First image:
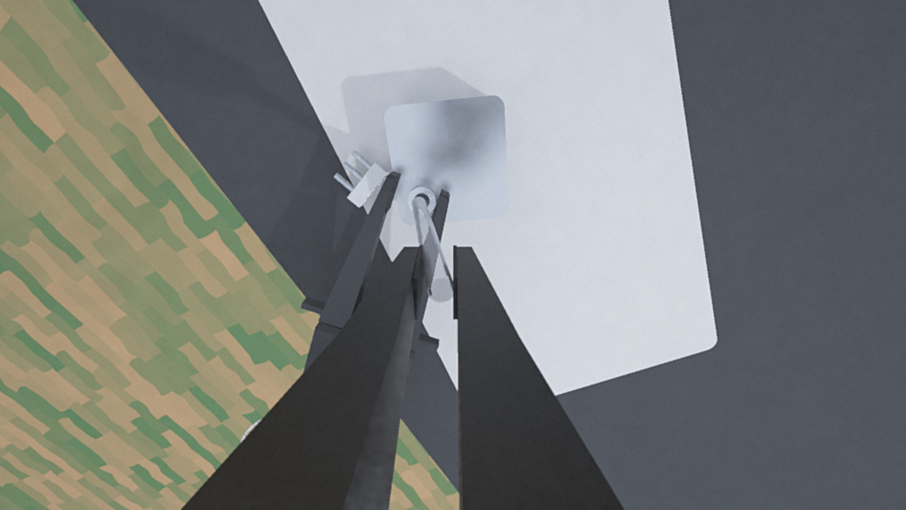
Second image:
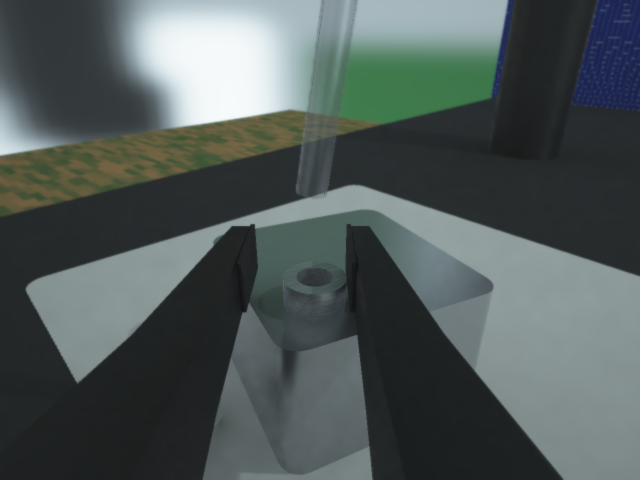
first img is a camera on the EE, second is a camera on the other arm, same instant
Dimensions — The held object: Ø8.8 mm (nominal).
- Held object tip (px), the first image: (418, 203)
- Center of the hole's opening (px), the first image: (421, 201)
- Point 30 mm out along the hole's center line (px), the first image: (417, 213)
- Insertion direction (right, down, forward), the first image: [0.00, -0.39, 0.92]
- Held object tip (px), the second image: (311, 193)
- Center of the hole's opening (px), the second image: (314, 276)
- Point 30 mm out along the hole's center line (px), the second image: (315, 180)
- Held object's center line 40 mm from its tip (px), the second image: (333, 40)
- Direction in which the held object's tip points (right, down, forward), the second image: [-0.15, 0.92, 0.37]
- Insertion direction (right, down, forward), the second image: [-0.01, 0.90, 0.43]
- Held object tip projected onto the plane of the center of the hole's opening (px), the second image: (311, 269)
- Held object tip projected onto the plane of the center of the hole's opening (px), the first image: (422, 194)
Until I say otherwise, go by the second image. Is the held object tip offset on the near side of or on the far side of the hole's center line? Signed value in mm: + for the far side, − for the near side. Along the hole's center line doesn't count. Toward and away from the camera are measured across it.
4.2
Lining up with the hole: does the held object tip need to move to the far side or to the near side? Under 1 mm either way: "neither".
Near side
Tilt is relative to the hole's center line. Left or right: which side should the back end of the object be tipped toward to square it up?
Left
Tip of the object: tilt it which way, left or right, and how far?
8.0° to the right
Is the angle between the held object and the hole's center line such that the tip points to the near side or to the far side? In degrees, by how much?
Near side, 3.5°
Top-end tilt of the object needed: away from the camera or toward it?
The top end needs tilting 3.5° toward the camera.
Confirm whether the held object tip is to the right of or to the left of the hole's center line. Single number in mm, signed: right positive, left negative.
-1.2
